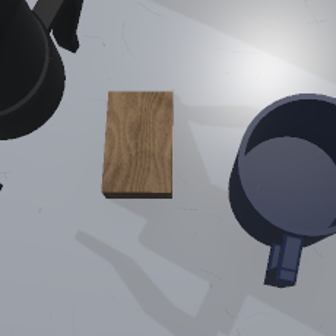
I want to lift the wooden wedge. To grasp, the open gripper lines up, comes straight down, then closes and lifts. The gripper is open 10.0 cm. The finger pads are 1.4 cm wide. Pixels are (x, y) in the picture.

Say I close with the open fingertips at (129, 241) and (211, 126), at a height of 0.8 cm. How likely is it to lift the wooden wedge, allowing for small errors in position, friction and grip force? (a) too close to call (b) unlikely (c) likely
b
